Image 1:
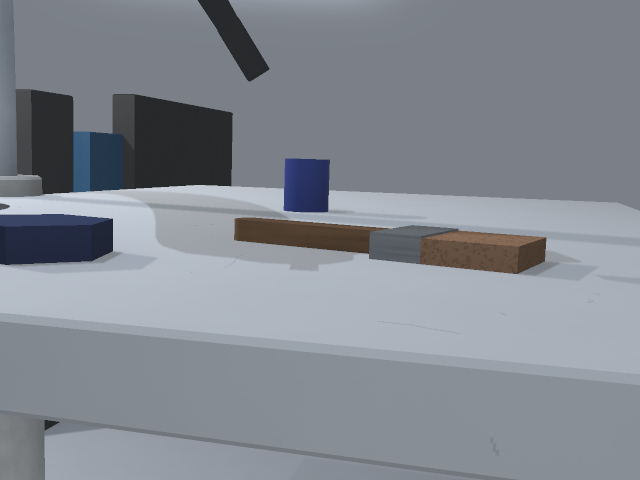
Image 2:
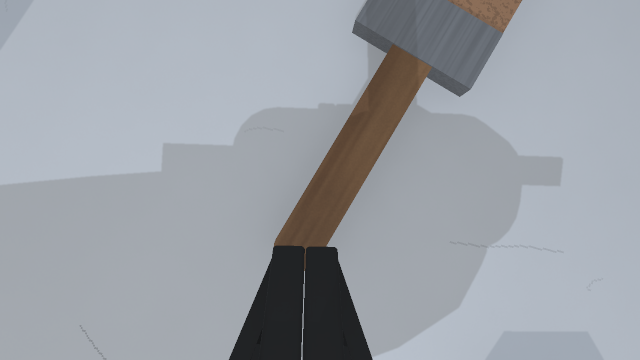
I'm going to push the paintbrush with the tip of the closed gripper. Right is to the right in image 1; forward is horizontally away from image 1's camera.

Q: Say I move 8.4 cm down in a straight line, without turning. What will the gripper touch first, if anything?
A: The paintbrush
